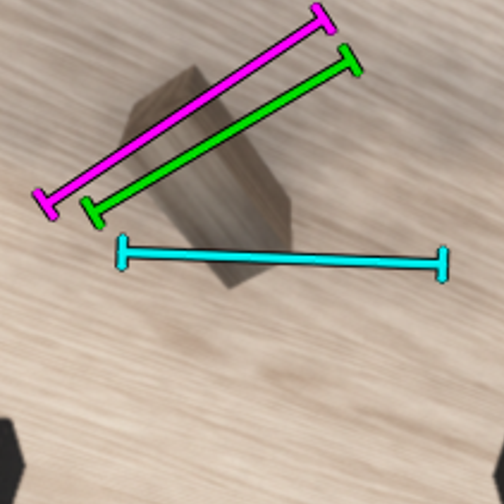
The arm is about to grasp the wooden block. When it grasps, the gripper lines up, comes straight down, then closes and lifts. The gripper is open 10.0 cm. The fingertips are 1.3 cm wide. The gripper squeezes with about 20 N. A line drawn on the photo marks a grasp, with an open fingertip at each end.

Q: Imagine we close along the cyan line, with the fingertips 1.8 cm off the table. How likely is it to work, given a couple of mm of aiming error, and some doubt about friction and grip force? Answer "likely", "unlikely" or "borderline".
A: unlikely
